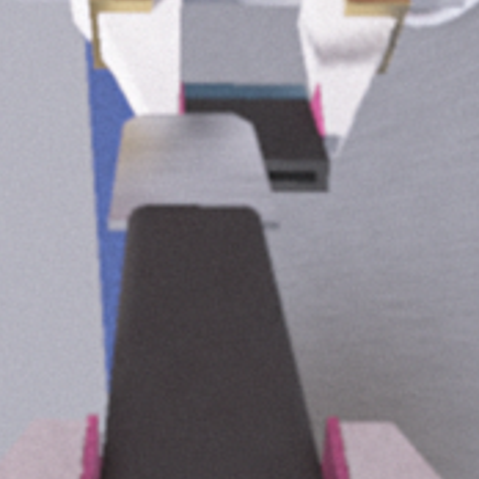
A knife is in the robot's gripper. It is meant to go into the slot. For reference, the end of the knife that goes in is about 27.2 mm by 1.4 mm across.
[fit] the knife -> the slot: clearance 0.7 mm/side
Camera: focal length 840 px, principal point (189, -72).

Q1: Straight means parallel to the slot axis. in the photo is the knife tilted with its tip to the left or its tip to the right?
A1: left

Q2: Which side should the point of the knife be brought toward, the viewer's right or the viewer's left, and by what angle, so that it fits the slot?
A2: The viewer's right, 2°

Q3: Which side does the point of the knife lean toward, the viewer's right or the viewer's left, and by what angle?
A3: The viewer's left, 2°

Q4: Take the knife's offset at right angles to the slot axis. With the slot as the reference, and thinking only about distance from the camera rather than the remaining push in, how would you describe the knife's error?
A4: Closer to the camera than the target

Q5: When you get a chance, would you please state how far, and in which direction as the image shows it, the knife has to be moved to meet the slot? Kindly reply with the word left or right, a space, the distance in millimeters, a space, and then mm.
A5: right 14 mm

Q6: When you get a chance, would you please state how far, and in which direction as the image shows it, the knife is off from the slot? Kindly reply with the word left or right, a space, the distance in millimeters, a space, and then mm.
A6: left 14 mm

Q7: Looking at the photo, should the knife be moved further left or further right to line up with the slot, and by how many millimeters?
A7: Further right, 14 mm

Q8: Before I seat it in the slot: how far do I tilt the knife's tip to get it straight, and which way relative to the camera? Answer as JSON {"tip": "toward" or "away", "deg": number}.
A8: {"tip": "toward", "deg": 7}

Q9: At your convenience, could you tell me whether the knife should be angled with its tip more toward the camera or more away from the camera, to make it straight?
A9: Toward

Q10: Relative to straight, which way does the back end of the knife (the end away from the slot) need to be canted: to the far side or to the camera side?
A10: Far side
